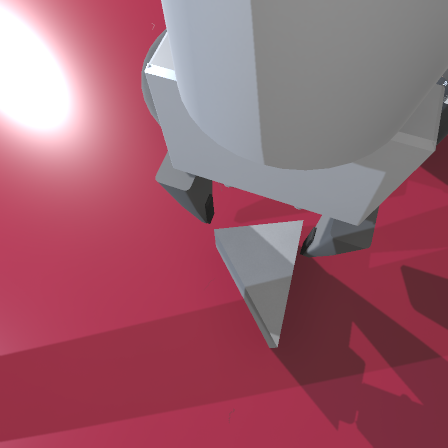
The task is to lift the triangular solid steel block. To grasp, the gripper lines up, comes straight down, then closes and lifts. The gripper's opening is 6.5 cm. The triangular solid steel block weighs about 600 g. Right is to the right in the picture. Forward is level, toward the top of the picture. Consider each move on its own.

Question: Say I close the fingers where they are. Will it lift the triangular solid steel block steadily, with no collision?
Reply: No

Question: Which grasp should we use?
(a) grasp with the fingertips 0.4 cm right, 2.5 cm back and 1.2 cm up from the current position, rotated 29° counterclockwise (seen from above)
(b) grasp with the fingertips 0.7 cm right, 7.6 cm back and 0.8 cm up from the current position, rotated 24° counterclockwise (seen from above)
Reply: (a)
